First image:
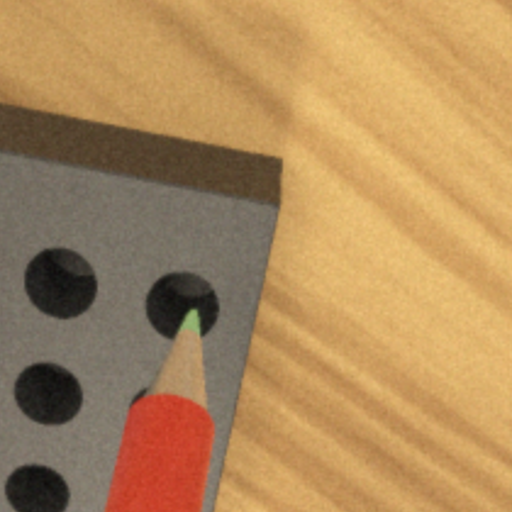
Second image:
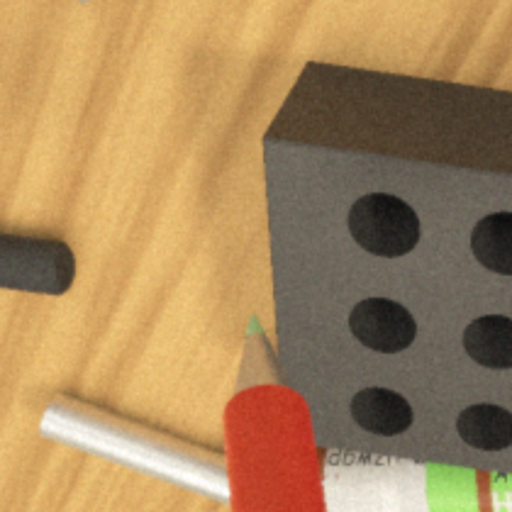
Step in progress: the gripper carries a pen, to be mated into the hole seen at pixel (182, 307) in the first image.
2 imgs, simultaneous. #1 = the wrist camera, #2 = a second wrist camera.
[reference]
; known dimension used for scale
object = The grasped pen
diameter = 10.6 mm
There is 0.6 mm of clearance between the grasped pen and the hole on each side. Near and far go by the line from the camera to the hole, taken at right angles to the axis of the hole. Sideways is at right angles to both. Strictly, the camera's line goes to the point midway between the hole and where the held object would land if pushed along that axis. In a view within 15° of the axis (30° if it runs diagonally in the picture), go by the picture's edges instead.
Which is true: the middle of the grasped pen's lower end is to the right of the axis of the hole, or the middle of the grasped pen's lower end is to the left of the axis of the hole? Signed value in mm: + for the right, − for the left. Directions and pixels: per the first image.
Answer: 2

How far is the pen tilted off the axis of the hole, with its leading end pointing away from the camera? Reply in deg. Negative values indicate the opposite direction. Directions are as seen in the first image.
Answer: -20

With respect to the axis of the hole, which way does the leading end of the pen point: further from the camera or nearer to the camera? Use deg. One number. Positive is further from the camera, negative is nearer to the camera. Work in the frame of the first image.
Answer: -20

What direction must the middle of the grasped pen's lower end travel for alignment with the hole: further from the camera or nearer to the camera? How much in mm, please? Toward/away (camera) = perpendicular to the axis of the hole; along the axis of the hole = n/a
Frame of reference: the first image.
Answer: Further, 12 mm

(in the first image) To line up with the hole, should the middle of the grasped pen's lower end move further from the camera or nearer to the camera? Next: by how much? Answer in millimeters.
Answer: Further, 12 mm
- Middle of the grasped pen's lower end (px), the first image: (193, 312)
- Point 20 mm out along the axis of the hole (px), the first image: (170, 357)
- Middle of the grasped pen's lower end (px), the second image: (253, 318)
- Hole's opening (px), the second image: (384, 225)
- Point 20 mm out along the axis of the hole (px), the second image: (356, 298)
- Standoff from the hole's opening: 31 mm
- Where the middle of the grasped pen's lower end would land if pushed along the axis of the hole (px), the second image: (310, 202)
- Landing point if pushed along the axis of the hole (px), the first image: (209, 238)
